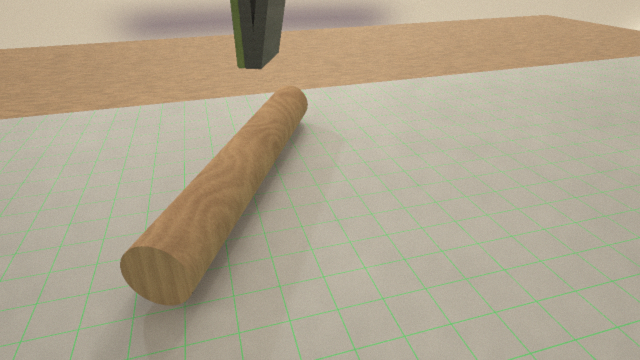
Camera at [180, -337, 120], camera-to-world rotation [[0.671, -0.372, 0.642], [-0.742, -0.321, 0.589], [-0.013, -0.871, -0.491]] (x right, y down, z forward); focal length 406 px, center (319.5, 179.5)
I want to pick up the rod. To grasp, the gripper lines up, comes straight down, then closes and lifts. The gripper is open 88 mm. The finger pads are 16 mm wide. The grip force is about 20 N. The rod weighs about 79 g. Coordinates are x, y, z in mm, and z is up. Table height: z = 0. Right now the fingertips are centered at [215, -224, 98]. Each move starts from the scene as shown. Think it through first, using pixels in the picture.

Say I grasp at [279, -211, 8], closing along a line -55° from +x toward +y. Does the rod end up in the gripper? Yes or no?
Open fingertips: [176, 215] and [358, 227]
Their height above the table: 8 mm
Way in: clear.
The fingers overlap it by 21 mm from their tips.
Width at the pads: 28 mm
Once gripped, the pads press on it head-on.
Weight: about 79 g
Center of mass: [247, 158], 53 mm horizontally from the middle of where it's gripped
The pads can hold that.
Answer: Yes

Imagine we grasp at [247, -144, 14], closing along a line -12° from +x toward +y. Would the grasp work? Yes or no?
Open fingertips: [30, 219] and [211, 165]
Their height above the table: 14 mm
Way in: a finger hits the rod at [223, 148].
Answer: No

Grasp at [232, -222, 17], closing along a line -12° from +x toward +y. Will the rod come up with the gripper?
Open fingertips: [52, 324] and [287, 226]
Their height above the table: 17 mm
Way in: clear.
The fingers overlap it by 12 mm from their tips.
They meet a corner or a slope.
That's too steep for friction to hold.
Answer: No

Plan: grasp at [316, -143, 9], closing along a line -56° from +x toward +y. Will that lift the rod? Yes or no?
Open fingertips: [173, 150] and [307, 157]
Their height above the table: 9 mm
Way in: clear.
The fingers overlap it by 20 mm from their tips.
Width at the pads: 28 mm
Once gripped, the pads press on it head-on.
Weight: about 79 g
Center of mass: [247, 158], 16 mm horizontally from the middle of where it's gripped
The pads can hold that.
Answer: Yes
